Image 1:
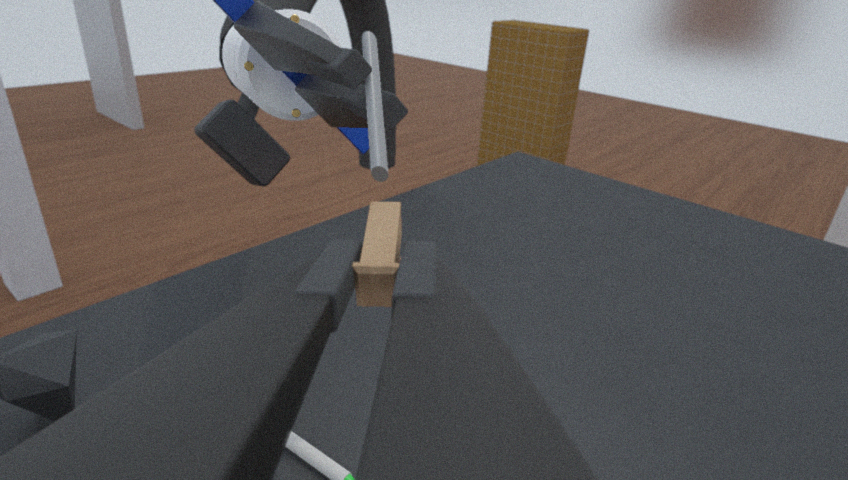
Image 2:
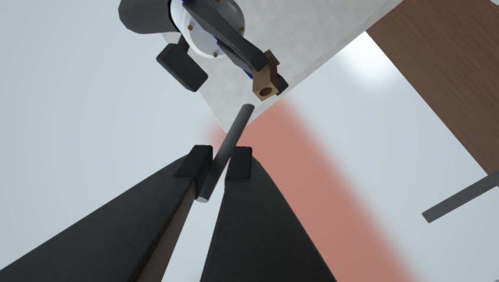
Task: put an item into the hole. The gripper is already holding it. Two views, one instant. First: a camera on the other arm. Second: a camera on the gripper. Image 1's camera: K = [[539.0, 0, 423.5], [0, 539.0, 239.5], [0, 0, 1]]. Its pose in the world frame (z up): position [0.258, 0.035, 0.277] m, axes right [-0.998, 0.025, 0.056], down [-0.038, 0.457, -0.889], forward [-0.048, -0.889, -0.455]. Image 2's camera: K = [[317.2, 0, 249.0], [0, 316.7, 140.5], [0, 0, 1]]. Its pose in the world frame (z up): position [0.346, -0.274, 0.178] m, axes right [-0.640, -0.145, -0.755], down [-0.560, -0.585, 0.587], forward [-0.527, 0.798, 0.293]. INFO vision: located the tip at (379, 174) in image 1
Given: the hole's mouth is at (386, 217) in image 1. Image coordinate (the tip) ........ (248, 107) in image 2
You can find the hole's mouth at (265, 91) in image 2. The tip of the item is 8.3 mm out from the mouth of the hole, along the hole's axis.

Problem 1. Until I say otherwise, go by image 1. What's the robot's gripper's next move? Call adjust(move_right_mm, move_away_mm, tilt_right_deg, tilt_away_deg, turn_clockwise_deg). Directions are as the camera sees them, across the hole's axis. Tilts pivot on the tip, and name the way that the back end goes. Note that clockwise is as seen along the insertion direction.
adjust(4.0, 9.9, 11, 18, -11)
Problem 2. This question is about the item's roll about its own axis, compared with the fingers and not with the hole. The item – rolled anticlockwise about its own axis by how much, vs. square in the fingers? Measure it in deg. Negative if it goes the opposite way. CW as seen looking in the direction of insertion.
+27
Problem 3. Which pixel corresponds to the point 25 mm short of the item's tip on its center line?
(375, 113)
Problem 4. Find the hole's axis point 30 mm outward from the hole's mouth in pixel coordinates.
(393, 164)
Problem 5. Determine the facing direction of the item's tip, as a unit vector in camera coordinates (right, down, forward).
[0.10, 0.86, -0.50]
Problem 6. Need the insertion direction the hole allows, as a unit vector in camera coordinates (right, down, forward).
[-0.03, 0.65, -0.76]
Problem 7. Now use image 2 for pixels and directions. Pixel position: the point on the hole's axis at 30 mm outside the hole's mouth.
(267, 129)
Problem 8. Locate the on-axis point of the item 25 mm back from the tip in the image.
(231, 140)
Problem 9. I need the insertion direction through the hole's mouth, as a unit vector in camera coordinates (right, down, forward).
[0.01, -0.73, 0.69]
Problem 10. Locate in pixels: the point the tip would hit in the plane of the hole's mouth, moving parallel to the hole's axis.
(248, 97)
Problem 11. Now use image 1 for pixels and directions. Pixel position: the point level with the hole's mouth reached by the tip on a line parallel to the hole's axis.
(377, 189)
